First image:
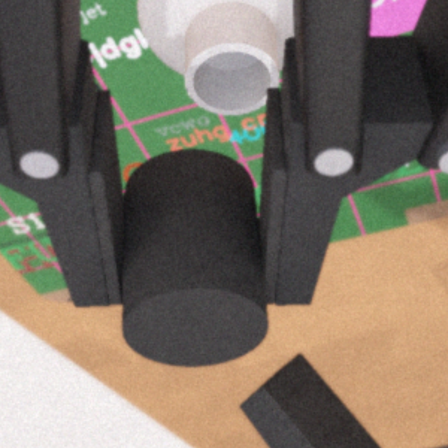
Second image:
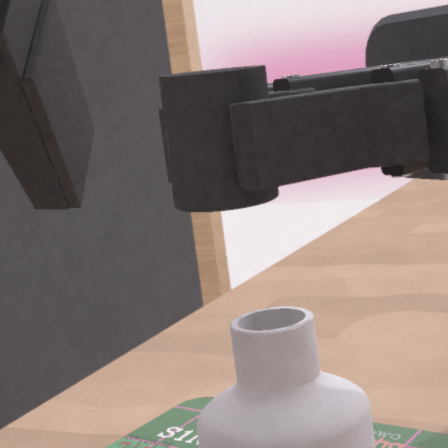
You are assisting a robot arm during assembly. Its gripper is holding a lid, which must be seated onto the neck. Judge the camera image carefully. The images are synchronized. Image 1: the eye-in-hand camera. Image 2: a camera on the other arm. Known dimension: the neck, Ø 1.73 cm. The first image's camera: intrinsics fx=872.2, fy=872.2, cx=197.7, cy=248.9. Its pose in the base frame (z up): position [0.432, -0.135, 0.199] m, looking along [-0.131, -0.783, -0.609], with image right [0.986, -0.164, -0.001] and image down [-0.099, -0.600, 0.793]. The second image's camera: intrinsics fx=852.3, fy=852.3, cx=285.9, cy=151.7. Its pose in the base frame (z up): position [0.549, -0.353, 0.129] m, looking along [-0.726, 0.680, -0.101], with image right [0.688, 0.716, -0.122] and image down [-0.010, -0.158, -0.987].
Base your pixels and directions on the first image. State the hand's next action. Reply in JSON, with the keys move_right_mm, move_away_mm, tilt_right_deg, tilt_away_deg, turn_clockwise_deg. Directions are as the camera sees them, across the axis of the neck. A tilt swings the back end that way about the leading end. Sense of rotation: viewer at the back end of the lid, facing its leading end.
{"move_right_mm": 7.6, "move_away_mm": -2.3, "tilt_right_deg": -2, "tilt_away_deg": 0, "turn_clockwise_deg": 0}
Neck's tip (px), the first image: (232, 82)
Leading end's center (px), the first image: (189, 193)
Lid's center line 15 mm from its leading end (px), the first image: (192, 265)
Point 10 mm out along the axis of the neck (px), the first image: (233, 120)
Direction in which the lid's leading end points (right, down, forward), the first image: [-0.04, -0.79, 0.61]
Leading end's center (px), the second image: (227, 200)
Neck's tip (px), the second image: (271, 319)
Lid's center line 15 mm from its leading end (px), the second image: (218, 129)
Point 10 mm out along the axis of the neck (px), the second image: (265, 271)
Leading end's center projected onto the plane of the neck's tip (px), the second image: (242, 315)
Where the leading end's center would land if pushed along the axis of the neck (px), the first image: (190, 92)
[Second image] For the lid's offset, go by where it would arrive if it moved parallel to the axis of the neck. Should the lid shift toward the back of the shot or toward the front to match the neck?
Toward the front
